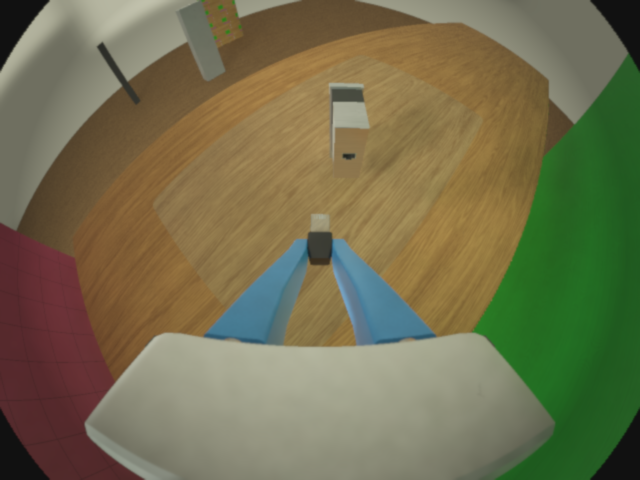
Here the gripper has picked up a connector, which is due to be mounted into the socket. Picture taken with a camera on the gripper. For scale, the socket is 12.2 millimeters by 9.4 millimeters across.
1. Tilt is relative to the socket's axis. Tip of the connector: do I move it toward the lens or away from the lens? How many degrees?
Toward the lens, 11°
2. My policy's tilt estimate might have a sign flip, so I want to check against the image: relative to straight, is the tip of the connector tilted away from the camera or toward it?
The tip is tilted away from the camera.
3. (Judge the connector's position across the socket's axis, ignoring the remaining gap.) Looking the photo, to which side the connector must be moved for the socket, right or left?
Right
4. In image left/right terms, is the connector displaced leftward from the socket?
Yes
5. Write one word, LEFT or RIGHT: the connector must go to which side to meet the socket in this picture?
RIGHT
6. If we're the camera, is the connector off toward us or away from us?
toward us
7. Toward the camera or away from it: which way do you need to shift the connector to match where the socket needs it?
Away
